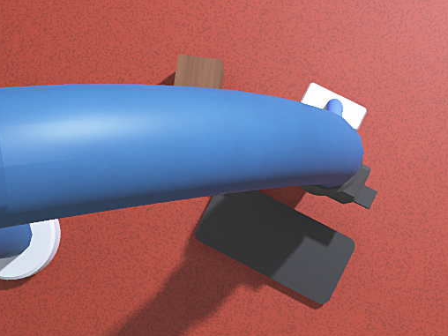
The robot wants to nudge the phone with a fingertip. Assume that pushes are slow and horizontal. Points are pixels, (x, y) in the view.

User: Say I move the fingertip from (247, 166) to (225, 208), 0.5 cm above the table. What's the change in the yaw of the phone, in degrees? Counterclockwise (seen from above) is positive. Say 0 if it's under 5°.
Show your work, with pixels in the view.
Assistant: In the view, it goes mostly down.
The center of mass is at (274, 239).
The push's line passes left of the center of mass.
Pushing down, left of the center of mass, turns it counterclockwise.
Answer: 21
